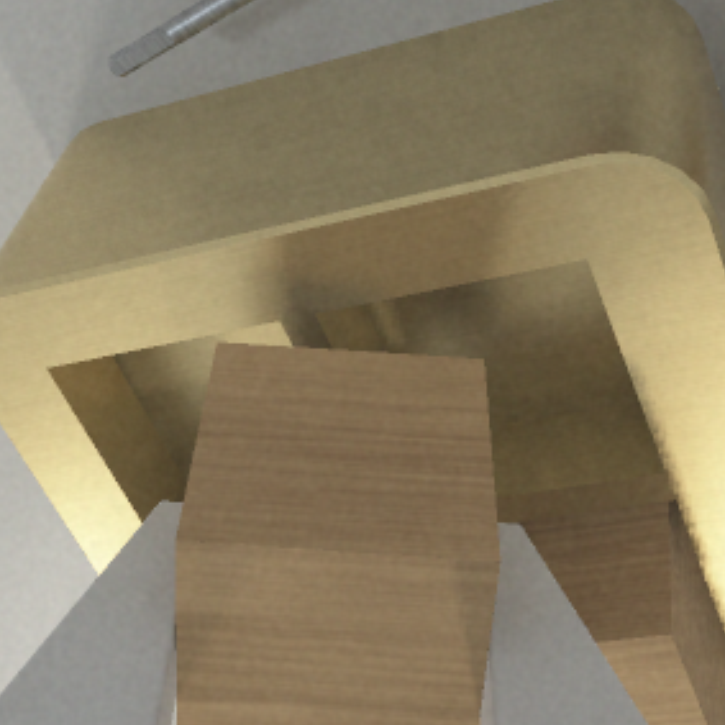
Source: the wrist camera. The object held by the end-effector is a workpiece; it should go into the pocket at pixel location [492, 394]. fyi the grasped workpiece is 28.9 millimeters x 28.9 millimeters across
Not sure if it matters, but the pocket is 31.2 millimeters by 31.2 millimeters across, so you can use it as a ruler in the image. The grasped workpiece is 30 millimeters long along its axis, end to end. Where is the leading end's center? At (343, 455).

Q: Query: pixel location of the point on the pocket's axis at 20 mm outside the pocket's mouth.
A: (474, 529)
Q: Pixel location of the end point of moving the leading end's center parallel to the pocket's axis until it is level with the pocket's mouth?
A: (354, 415)
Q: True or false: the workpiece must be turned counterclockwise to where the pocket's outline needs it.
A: True
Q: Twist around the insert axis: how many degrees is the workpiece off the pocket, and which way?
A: 24°, clockwise
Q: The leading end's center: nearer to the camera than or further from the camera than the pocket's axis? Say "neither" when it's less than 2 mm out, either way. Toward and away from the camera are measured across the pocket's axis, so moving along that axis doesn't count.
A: further
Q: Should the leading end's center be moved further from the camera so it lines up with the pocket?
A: no
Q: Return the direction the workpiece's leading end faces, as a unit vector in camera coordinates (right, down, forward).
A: [0.03, -0.45, 0.89]
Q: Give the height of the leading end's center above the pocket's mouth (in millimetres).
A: 7 mm
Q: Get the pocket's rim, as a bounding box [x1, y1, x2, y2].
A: [315, 259, 666, 510]
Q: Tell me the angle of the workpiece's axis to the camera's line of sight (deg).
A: 40°
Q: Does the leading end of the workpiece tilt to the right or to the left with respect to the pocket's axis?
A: left
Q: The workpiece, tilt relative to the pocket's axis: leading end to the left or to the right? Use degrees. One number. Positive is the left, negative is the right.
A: 7
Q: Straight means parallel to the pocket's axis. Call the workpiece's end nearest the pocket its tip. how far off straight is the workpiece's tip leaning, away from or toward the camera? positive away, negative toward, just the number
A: +6°
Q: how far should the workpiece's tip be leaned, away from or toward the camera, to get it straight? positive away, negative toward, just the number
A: -6°
